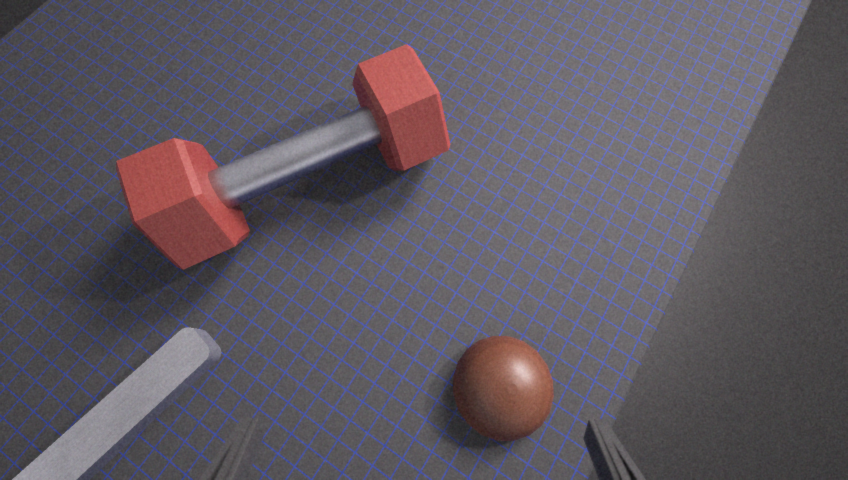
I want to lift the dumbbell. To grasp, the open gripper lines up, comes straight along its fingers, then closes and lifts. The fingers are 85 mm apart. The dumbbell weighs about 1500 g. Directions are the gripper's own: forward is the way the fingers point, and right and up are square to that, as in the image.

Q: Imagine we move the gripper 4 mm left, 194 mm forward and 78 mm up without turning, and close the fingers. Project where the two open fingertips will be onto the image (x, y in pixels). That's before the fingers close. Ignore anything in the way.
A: (346, 57) and (488, 58)

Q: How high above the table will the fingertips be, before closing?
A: 53 mm

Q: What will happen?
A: It slips out of the fingers as they lift.

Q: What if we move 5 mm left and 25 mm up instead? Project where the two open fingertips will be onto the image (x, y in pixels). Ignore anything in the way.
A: (219, 355) and (583, 356)
